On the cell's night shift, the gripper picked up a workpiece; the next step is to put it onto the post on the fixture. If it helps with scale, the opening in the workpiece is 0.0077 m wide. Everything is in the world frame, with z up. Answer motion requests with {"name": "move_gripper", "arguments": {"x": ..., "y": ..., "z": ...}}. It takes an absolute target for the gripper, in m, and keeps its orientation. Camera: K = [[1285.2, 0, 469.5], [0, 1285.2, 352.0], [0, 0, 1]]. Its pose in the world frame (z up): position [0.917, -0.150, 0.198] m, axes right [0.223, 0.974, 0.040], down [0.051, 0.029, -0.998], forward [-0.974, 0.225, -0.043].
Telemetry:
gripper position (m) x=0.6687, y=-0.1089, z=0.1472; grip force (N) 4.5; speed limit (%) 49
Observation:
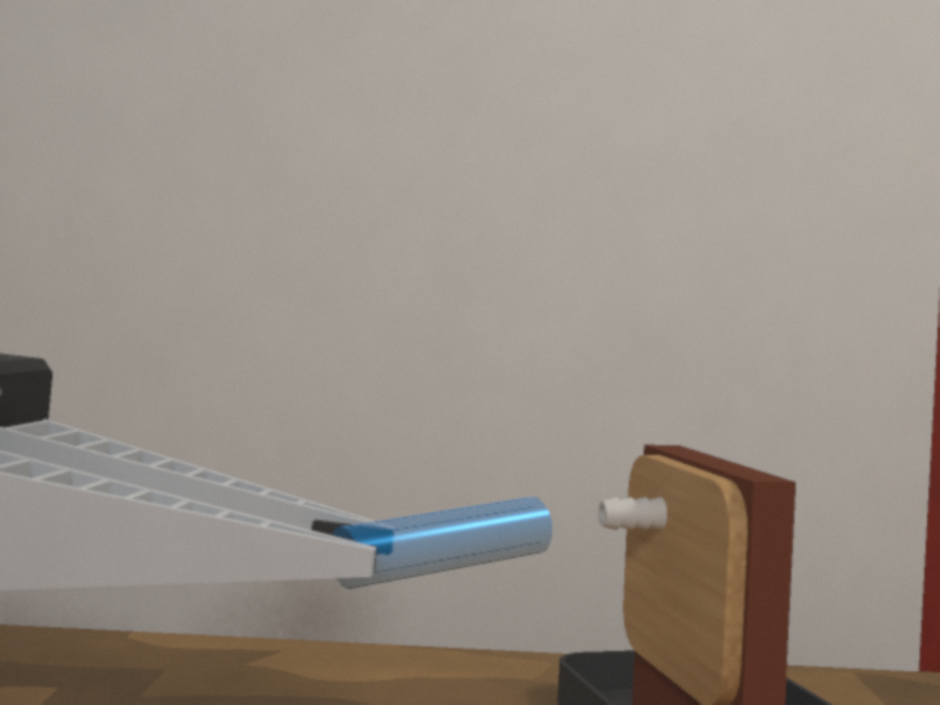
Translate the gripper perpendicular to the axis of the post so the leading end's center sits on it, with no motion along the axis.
{"name": "move_gripper", "arguments": {"x": 0.6624, "y": -0.1089, "z": 0.1485}}
